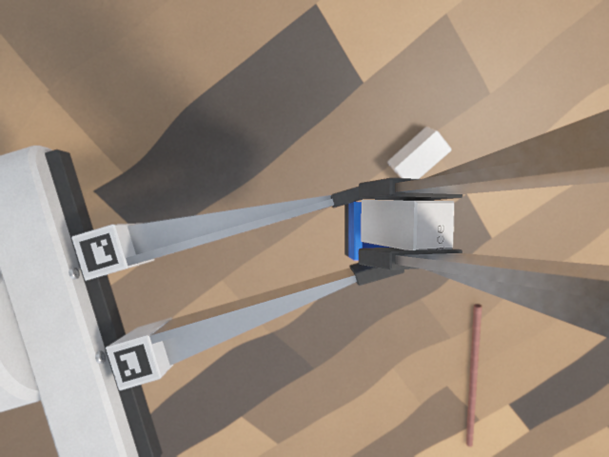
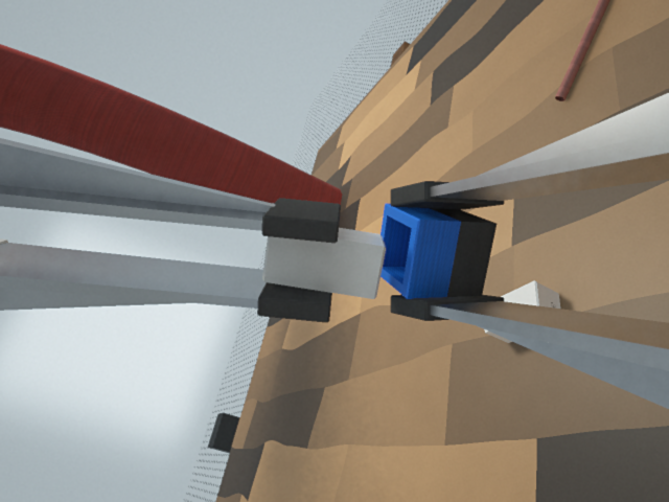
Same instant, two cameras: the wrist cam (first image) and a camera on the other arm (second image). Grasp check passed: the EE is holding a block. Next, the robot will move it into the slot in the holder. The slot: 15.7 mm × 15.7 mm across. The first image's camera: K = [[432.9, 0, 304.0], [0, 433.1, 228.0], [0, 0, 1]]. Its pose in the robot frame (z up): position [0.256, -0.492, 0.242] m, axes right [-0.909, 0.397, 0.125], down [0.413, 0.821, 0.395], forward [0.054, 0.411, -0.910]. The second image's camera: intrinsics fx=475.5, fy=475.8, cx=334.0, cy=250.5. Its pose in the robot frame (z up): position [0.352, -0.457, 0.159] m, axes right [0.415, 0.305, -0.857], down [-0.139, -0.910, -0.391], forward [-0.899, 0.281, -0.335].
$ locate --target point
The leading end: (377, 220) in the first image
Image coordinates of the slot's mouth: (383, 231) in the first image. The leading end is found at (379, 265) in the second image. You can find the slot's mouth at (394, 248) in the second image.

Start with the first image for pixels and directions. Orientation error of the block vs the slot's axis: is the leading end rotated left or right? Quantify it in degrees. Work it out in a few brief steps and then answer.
Leading end at (377, 220)
30 mm back along its center line: (434, 225)
If it were straight, that would be at (401, 221)
The difference has a component of 34.9 px right
At about 3.39 px/mm, that's 34.9 / 3.39 = 10.3 mm
Its tail end leans asin(10.3 / 30) = 20° that way, so its leading end points left
Answer: 20 degrees left
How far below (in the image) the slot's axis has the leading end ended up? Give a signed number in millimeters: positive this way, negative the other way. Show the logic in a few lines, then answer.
Leading end at (377, 220), slot at (383, 231)
Gap along the axis ≈ 5.4 mm
Pushed straight in, it lands at (374, 220)
Its miss has a component of 11.1 px up in the image
Scale that way ≈ 2.71 px/mm
Offset = 11.1 / 2.71 = 4.1 mm
Answer: -4.1
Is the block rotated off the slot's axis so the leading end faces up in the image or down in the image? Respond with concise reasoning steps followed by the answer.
Leading end at (377, 220)
30 mm back along its center line: (434, 225)
If it were straight, that would be at (401, 221)
The difference has a component of 4.2 px down in the image
At about 3.45 px/mm, that's 4.2 / 3.45 = 1.2 mm
Its tail end leans asin(1.2 / 30) = 2° that way, so its leading end points up in the image
Answer: Up
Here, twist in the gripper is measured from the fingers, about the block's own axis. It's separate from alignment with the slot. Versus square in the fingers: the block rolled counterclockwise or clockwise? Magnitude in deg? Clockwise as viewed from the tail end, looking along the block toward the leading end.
1 degree counterclockwise
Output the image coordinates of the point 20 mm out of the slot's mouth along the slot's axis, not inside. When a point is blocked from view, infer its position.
(398, 233)
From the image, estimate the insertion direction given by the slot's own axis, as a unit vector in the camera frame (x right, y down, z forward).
[-0.06, -0.03, 1.00]
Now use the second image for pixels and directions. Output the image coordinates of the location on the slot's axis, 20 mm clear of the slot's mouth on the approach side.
(327, 246)
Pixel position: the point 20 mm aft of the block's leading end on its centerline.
(307, 254)
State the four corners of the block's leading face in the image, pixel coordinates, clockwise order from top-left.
(382, 237), (385, 248), (376, 296), (374, 281)
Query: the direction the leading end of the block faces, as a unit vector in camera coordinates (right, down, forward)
[0.99, 0.16, 0.01]
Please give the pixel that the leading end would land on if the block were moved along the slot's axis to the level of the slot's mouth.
(397, 266)
